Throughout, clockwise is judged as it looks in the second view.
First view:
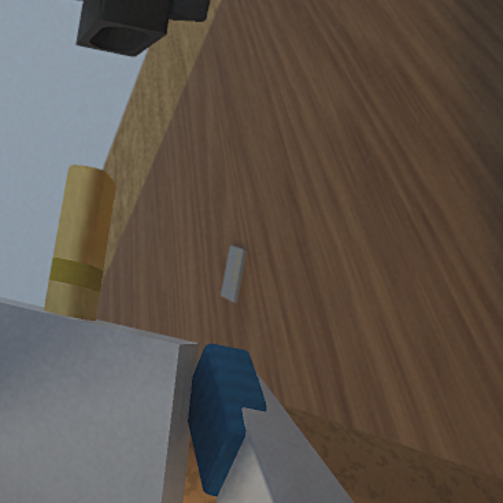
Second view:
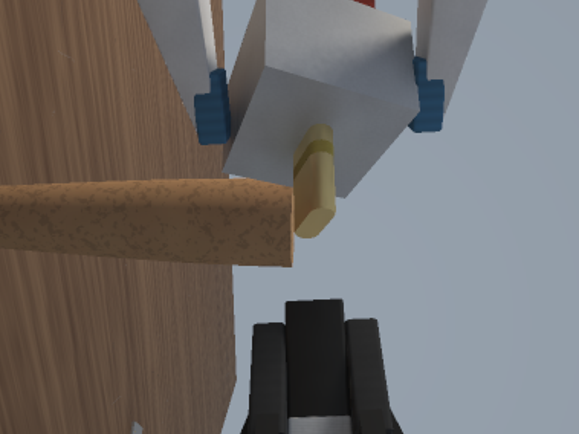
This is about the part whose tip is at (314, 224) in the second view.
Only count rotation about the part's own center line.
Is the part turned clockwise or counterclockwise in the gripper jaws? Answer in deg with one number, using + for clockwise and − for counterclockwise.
+24

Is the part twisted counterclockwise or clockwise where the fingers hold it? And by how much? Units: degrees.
Clockwise, 24°
